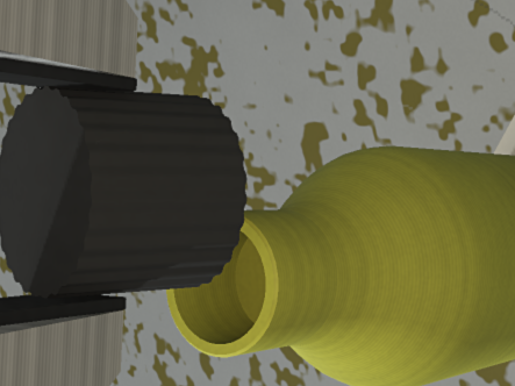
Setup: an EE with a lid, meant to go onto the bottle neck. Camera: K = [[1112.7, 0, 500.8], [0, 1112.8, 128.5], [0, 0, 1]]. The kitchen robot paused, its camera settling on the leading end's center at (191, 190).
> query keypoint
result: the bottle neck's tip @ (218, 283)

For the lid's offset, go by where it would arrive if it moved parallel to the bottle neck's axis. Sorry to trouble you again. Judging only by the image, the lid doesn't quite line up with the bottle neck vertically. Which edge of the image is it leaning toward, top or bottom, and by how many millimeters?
Top, 12.4 mm
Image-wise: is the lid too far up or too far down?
Too far up
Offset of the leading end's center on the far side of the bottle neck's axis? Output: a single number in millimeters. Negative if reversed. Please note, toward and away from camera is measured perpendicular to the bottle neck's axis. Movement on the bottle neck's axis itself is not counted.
1.1
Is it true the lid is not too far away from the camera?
No
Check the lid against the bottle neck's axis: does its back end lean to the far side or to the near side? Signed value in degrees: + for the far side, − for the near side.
15.4
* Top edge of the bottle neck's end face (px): (216, 210)
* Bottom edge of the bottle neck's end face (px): (220, 357)
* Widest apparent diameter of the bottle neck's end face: 147 px
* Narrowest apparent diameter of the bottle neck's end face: 112 px
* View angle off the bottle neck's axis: 41.7 degrees
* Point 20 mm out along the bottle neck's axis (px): (101, 295)
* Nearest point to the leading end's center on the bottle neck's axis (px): (200, 285)
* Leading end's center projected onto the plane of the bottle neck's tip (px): (210, 191)
